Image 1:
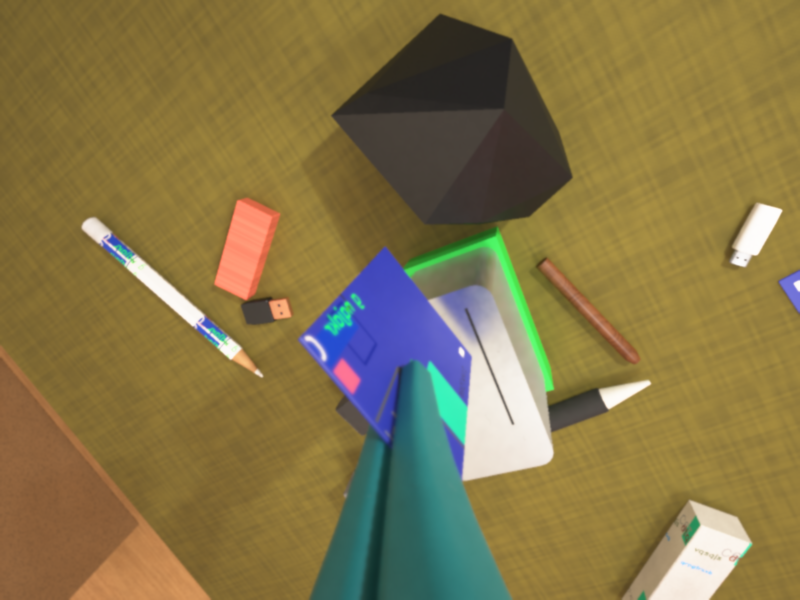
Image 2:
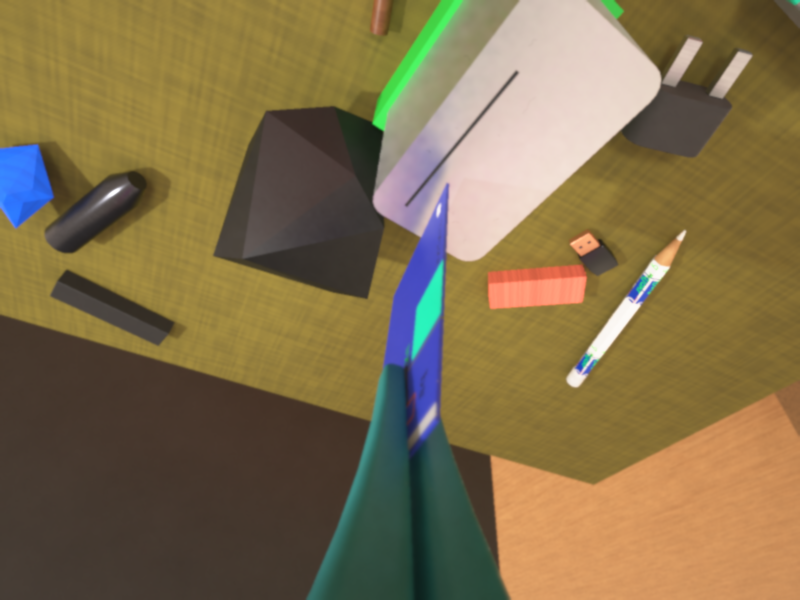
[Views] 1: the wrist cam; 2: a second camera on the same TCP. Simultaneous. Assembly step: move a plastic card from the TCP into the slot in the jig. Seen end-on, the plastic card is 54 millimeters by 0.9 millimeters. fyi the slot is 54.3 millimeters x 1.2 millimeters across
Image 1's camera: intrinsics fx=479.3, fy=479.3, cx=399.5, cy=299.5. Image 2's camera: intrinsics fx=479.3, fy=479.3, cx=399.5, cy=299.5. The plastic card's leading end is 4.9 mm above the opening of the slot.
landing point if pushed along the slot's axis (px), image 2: [419, 236]
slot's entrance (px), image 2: [455, 146]
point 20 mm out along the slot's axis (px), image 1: [487, 394]
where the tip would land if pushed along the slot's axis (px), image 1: [430, 298]
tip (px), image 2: [418, 245]
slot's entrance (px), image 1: [490, 368]
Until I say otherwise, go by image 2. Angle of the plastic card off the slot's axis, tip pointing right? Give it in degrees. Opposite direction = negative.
2
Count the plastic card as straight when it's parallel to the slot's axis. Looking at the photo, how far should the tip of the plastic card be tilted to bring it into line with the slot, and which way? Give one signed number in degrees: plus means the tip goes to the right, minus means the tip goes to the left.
-2°
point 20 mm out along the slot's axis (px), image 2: [457, 181]
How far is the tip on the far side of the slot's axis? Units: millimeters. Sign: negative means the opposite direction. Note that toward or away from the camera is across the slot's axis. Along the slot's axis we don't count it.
35.1
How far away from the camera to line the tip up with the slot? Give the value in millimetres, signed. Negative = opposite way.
-35.1
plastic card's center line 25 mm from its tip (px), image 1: [419, 327]
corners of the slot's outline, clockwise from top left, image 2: [513, 73], [516, 76], [409, 204], [406, 203]
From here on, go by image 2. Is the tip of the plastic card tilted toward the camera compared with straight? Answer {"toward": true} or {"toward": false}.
{"toward": false}
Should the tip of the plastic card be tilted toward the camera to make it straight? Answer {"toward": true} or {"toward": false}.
{"toward": true}
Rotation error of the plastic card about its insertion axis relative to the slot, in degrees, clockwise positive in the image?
-15
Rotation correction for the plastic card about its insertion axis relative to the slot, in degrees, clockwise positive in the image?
+15
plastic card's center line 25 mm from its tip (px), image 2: [413, 293]
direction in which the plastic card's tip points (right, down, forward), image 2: [0.09, -0.70, 0.71]
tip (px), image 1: [428, 303]
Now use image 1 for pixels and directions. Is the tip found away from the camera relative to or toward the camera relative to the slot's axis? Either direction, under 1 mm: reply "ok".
toward
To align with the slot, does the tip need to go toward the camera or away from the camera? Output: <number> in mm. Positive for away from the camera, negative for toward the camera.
23.0
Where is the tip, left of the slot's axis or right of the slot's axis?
left
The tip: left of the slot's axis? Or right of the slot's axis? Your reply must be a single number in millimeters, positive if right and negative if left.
-29.0
